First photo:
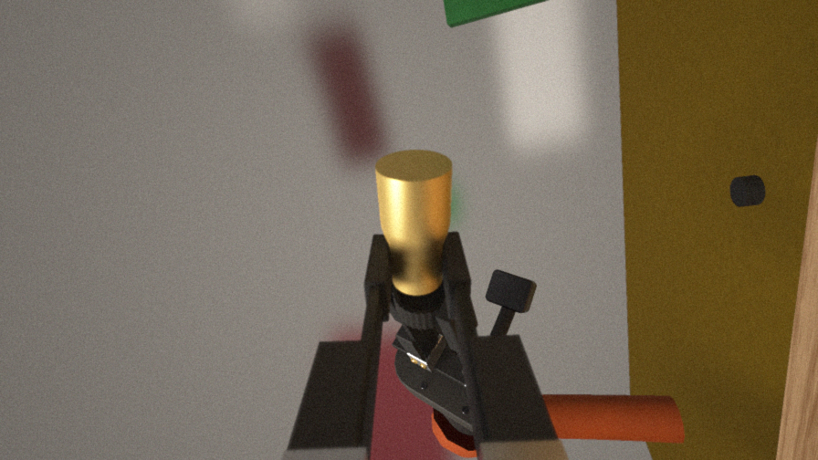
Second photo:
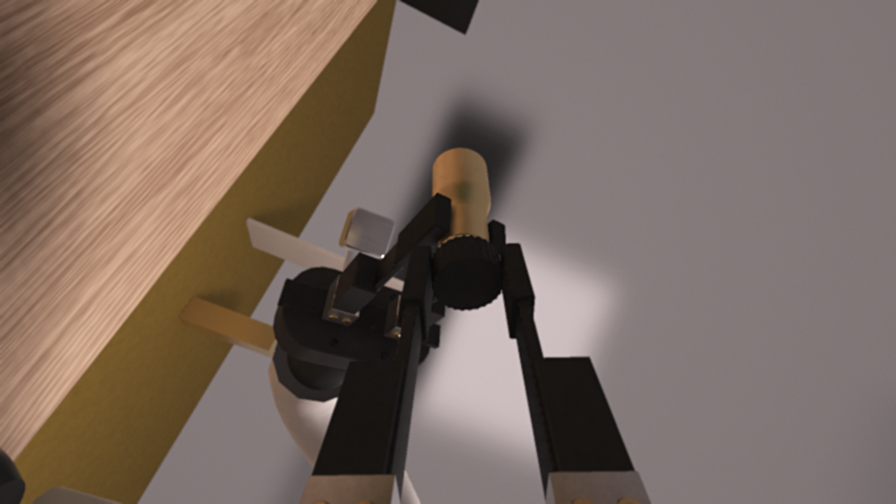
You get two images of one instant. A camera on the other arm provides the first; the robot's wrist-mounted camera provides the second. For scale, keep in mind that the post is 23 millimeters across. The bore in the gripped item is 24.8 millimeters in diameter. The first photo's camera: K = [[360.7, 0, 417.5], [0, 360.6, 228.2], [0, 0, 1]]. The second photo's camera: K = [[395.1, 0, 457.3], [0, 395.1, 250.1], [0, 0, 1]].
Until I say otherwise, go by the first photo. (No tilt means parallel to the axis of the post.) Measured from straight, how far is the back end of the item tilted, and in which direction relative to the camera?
11.0°, away from the camera

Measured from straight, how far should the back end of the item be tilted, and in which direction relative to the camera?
11.0°, toward the camera

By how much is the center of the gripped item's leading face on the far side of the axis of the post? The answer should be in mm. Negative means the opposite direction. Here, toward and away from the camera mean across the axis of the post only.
2.7

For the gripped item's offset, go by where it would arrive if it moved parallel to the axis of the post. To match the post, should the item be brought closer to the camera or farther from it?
Closer
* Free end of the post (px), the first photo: (417, 278)
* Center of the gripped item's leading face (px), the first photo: (421, 288)
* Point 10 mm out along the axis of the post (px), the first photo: (417, 293)
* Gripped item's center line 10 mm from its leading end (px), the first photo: (423, 299)
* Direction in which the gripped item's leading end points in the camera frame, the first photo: [-0.08, -0.70, -0.71]
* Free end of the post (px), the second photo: (464, 251)
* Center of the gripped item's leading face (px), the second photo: (465, 262)
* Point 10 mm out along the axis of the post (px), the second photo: (465, 269)
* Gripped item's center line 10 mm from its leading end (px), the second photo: (467, 278)
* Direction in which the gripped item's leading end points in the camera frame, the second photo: [-0.09, -0.62, 0.78]
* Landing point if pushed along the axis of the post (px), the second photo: (464, 246)
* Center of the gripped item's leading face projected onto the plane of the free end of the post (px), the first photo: (421, 274)
